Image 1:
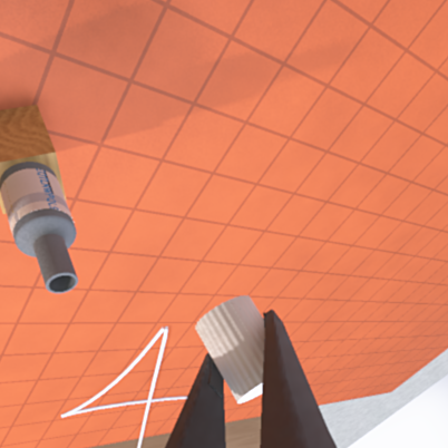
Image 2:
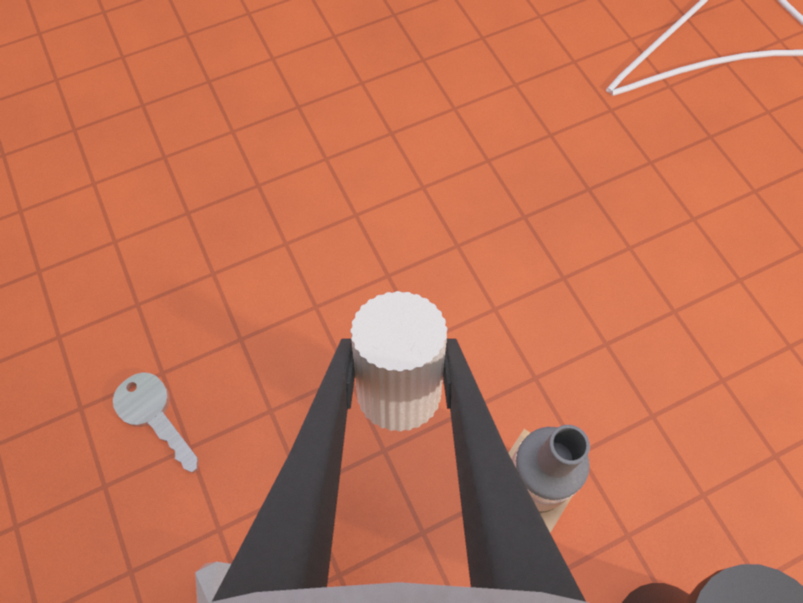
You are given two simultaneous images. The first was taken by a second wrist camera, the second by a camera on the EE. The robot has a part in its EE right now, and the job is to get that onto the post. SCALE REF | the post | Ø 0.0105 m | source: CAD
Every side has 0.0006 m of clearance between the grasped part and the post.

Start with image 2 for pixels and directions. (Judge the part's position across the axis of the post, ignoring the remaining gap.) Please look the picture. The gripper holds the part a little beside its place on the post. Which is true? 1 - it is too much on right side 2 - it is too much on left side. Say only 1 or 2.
2

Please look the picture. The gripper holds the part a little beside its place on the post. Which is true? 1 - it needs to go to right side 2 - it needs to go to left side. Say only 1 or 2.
1

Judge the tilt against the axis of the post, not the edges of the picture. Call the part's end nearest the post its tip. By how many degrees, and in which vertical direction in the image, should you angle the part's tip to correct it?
12° up

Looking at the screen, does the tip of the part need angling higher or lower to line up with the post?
Higher
